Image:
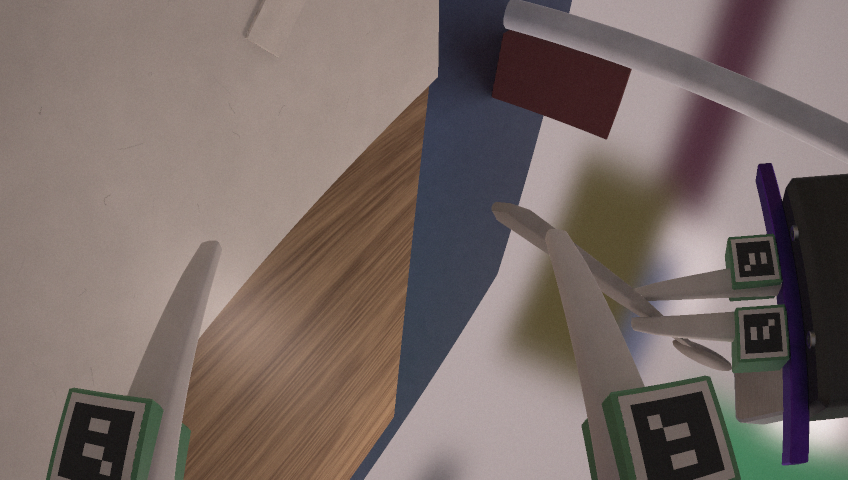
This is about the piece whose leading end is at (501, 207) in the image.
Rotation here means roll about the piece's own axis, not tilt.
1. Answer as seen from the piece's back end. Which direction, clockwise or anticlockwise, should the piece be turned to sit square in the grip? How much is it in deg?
clockwise, 25°
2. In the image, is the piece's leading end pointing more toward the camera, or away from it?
toward
